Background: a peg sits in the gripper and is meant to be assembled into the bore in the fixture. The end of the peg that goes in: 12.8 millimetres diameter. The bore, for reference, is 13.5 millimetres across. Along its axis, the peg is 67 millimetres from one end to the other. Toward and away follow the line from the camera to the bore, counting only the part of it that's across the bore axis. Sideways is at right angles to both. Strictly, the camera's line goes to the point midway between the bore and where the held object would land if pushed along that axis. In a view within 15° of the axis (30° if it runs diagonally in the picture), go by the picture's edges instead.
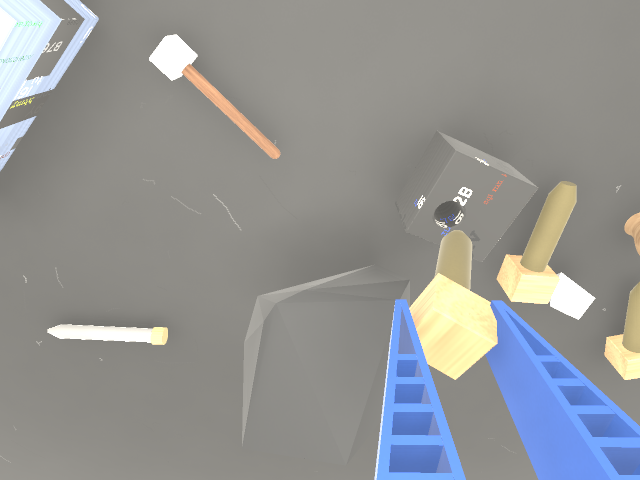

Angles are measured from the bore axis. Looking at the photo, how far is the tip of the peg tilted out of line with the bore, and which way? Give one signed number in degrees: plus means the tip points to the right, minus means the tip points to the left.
17°
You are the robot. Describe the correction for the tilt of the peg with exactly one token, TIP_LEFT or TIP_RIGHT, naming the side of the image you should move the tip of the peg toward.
TIP_LEFT
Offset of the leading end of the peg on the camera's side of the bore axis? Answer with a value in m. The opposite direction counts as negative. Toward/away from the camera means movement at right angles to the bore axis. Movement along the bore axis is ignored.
-0.005
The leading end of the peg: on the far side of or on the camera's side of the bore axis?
Far side
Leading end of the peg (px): (457, 236)
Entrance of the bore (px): (449, 215)
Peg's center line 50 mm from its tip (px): (448, 310)
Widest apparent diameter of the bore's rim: 31 px
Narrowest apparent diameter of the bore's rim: 25 px
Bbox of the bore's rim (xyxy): [434, 201, 464, 228]
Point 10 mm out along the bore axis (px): (455, 225)
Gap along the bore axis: 0.010 m
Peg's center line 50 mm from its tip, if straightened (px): (502, 312)
